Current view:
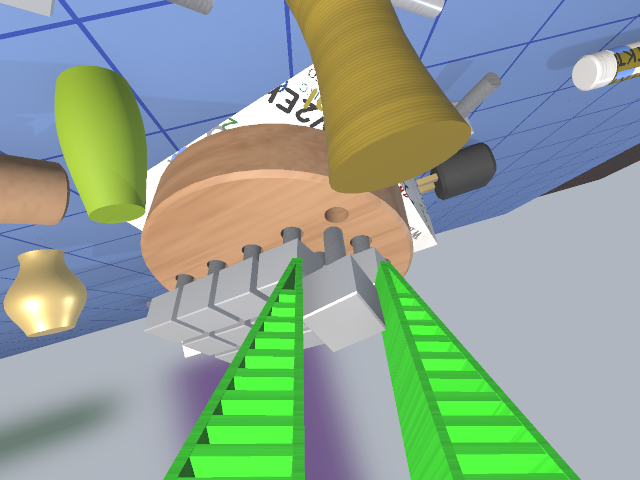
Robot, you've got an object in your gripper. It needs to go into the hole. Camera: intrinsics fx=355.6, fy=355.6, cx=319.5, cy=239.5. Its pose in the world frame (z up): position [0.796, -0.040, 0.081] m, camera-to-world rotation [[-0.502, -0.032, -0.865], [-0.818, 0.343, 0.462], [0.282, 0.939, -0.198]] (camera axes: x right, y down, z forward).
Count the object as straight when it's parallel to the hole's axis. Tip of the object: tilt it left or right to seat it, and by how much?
Right by 2°
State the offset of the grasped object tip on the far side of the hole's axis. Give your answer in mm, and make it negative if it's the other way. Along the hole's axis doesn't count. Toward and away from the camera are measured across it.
-0.7
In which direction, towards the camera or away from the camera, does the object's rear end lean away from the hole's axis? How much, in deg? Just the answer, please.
17 degrees towards
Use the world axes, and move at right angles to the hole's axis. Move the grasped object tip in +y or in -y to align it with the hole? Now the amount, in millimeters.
1.2 mm -y
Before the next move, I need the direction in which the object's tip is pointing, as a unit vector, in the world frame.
[-0.66, 0.21, -0.72]
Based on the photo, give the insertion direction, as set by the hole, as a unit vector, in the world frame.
[-0.48, 0.03, -0.88]
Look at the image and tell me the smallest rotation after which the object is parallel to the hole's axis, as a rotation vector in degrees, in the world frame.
[-9, -14, 5]
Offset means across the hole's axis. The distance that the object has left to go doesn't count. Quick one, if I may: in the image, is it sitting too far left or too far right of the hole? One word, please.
left
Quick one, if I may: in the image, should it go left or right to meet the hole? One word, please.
right
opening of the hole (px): [336, 215]
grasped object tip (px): [333, 234]
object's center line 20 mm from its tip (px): [337, 269]
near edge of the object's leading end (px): [332, 226]
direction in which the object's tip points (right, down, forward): [-0.04, -0.59, 0.81]
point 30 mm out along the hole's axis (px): [341, 280]
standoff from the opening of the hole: 10.1 mm
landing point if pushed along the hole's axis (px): [331, 214]
